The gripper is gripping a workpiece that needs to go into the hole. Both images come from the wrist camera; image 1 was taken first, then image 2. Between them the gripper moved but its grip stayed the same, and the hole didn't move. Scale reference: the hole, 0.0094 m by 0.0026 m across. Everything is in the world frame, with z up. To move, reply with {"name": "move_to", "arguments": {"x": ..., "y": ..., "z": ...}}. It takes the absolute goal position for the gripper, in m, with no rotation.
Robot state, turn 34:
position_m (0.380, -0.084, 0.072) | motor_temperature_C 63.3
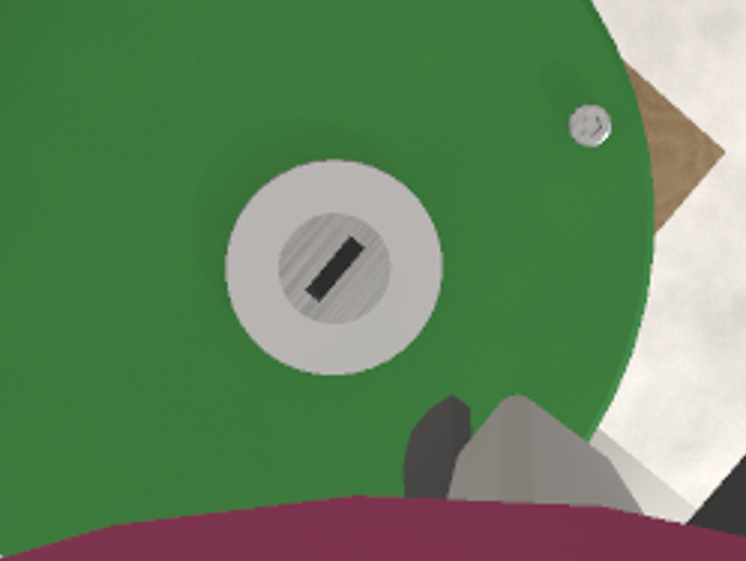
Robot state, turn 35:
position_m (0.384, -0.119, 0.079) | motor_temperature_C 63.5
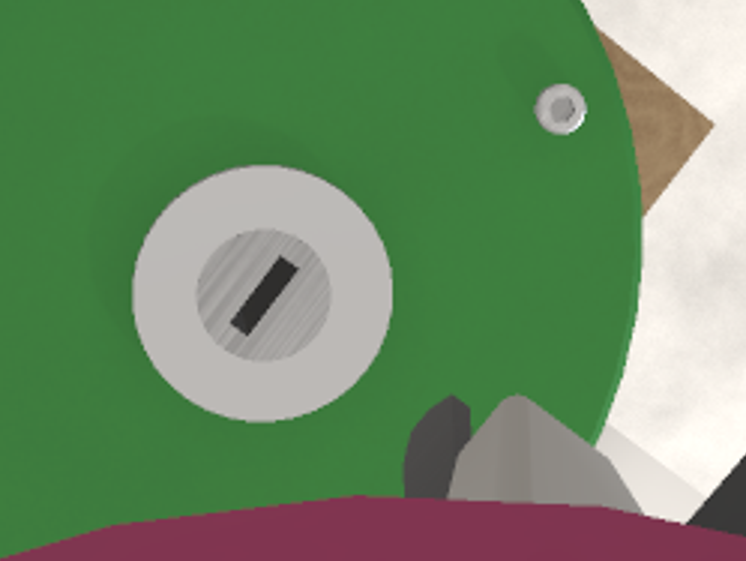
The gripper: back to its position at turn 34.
{"name": "move_to", "arguments": {"x": 0.380, "y": -0.084, "z": 0.072}}
